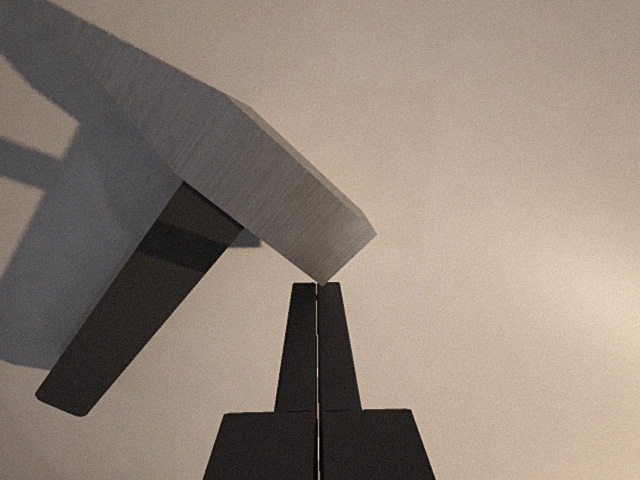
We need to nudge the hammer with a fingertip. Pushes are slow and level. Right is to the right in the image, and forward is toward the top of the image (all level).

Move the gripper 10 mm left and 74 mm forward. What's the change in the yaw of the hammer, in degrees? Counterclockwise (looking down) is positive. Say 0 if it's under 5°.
45

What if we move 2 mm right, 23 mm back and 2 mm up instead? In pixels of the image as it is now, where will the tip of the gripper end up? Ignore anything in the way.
(320, 328)

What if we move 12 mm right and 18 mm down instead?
(337, 269)

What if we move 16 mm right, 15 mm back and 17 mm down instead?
(343, 294)
